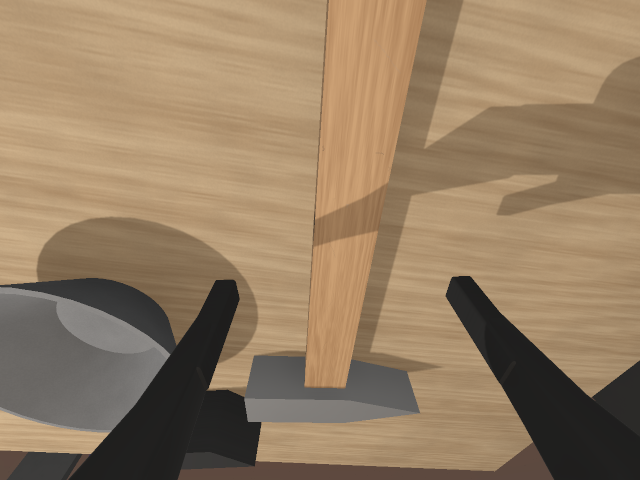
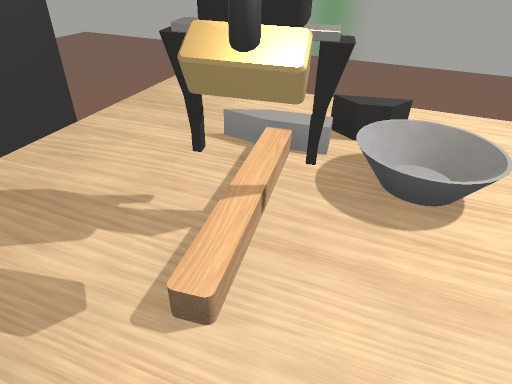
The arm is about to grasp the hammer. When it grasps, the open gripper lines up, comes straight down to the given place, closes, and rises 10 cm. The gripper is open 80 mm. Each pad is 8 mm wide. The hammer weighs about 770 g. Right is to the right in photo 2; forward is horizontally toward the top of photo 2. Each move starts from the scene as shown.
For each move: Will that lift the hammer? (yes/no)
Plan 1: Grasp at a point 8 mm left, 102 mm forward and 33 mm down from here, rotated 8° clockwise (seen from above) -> no
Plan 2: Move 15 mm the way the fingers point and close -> no
